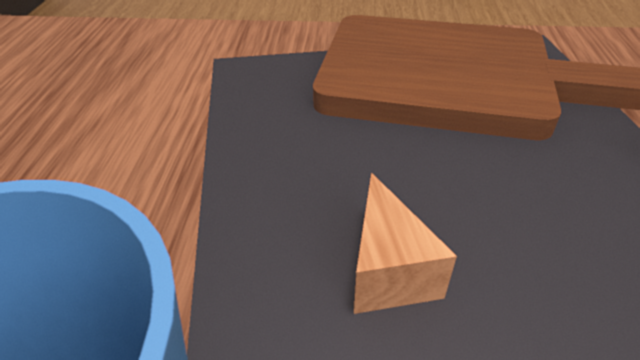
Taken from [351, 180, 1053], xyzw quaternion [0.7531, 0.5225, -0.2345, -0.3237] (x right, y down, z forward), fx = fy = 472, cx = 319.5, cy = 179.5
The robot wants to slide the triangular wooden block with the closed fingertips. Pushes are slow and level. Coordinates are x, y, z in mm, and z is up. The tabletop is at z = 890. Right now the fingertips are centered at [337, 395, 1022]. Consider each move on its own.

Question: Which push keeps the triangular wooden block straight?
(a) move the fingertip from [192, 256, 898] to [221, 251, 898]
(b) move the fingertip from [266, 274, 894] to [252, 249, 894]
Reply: (a)
